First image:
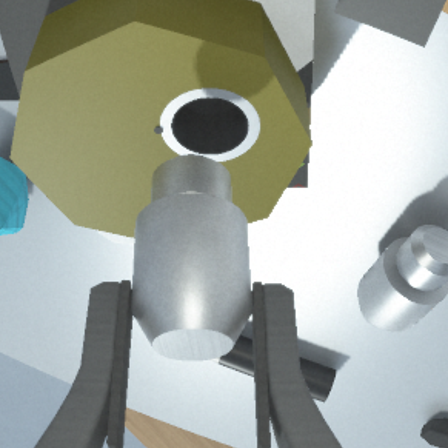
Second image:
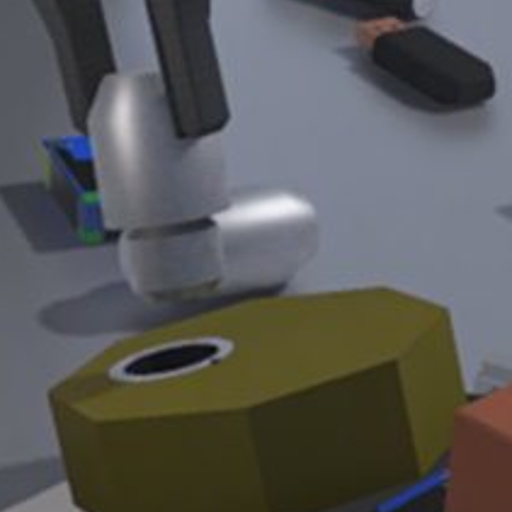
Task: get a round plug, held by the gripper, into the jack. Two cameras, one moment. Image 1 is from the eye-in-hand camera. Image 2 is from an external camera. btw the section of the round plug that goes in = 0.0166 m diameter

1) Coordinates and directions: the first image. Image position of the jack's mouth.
(210, 127)
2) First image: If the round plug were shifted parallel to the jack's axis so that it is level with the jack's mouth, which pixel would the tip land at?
(192, 134)
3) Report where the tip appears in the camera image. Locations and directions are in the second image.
(181, 294)
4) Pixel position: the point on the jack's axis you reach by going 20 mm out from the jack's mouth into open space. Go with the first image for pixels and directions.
(209, 194)
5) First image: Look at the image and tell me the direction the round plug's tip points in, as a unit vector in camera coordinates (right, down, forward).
[-0.06, -0.75, 0.66]
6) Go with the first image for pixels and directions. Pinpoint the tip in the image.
(191, 171)
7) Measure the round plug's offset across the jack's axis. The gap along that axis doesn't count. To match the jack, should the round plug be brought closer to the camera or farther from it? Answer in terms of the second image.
Farther
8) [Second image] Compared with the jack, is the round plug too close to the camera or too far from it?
Too close
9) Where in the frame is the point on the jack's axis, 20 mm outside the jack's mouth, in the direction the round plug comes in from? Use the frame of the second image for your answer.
(147, 251)
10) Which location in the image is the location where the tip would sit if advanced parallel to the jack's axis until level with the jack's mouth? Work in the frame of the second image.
(195, 356)
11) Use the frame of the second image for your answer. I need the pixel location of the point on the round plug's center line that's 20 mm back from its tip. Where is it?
(163, 182)
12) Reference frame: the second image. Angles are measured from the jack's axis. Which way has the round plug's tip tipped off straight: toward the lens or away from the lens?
Toward the lens, by 4.3°.
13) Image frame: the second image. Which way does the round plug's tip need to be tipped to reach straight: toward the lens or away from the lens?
Away from the lens, by 4.3°.
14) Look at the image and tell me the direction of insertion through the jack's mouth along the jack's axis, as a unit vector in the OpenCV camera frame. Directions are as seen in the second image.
[0.18, 0.96, 0.20]
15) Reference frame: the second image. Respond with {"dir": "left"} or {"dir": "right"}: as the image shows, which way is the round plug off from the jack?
{"dir": "right"}
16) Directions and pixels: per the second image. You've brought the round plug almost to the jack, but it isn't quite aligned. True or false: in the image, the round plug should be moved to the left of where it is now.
True
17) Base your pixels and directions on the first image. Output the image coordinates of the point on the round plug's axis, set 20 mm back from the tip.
(191, 252)
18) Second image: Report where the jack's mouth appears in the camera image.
(171, 359)
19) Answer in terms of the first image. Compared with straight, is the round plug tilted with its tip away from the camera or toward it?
It's tilted with its tip toward the camera.
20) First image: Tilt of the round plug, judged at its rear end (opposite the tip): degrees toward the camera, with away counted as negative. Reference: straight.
-5.1°
